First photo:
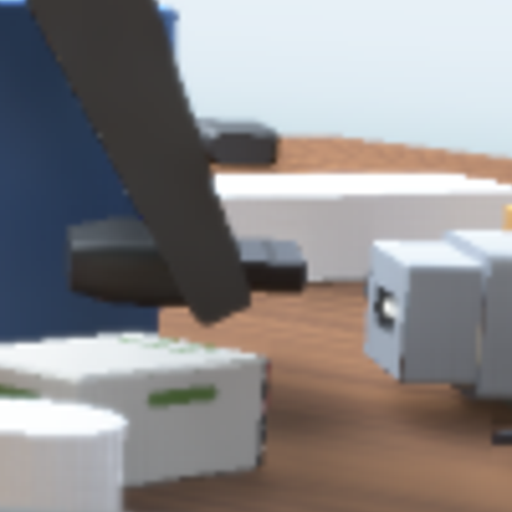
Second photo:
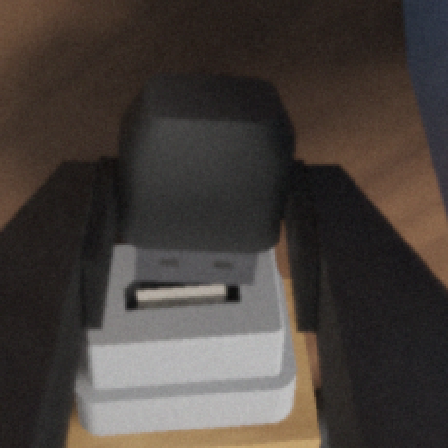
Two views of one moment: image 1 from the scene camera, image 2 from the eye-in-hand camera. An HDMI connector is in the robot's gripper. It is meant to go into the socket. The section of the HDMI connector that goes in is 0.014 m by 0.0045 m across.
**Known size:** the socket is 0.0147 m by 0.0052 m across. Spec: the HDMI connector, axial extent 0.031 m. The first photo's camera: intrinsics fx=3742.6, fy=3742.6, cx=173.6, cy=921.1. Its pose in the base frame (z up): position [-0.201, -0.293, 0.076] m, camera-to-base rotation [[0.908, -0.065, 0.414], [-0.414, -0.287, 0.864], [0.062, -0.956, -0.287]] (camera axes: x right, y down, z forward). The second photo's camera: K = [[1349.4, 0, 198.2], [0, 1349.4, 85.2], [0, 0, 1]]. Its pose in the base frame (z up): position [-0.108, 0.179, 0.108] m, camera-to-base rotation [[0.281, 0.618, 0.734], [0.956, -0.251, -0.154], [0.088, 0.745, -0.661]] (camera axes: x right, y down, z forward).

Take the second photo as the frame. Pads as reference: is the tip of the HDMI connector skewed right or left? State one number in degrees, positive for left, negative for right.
3
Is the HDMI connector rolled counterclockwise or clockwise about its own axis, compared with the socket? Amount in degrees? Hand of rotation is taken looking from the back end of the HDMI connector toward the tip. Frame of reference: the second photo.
Clockwise, 6 deg
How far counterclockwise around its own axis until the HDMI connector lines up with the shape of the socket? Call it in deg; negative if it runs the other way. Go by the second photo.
6
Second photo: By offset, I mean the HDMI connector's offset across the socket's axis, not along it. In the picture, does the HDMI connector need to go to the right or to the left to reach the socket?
It needs to go to the left.
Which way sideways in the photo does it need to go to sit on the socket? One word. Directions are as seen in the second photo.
left
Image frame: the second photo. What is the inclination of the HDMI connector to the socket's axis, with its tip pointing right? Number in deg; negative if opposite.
-3
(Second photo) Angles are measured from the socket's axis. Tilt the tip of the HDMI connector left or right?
Right
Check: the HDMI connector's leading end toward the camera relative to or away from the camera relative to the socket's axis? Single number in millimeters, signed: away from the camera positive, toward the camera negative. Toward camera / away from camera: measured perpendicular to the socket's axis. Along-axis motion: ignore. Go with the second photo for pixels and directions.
-5
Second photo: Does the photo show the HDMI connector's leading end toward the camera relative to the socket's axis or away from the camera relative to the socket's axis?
Toward
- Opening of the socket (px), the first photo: [385, 310]
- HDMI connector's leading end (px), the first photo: [300, 269]
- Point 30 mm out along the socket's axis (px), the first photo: [159, 300]
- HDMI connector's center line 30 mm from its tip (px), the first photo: [72, 259]
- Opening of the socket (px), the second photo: [181, 289]
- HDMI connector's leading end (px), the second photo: [194, 268]
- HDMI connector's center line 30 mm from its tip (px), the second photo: [210, 101]
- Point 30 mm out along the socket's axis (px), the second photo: [180, 140]
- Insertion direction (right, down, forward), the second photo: [0.00, 0.66, 0.75]
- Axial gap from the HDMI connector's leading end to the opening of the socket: 11 mm
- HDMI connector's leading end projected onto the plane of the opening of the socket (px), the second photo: [194, 320]
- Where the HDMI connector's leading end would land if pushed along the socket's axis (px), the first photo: [386, 273]
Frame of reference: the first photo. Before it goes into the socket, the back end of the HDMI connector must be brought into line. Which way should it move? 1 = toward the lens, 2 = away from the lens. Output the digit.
1
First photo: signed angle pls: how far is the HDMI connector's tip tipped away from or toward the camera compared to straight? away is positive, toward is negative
-3°
